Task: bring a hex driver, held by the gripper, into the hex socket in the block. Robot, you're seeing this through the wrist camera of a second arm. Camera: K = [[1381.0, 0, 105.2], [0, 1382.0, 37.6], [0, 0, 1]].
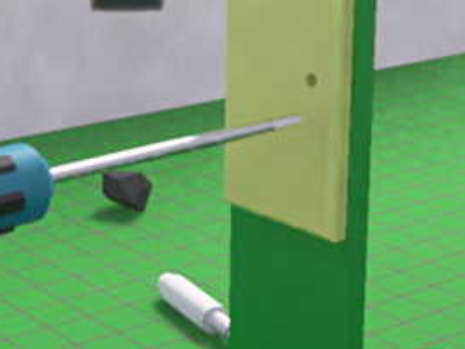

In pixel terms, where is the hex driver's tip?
(298, 118)
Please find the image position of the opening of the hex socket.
(311, 80)
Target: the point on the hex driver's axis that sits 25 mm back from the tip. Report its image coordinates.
(224, 136)
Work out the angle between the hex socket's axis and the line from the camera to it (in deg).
45
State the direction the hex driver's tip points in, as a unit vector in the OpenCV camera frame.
[0.78, -0.13, 0.61]
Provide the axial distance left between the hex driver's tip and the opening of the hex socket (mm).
4.5
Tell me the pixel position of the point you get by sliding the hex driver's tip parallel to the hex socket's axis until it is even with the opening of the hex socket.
(311, 115)
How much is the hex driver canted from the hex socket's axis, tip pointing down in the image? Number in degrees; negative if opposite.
0
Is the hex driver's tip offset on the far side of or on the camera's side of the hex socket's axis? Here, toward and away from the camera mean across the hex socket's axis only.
far side
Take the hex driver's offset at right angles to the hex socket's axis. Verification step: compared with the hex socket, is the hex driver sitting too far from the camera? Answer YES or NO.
YES
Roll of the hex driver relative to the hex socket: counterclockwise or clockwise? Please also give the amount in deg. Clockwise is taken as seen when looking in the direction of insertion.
Unclear from this view: somewhere between 36 degrees clockwise and 6 degrees counterclockwise. I'd look again from closer, or from another side.
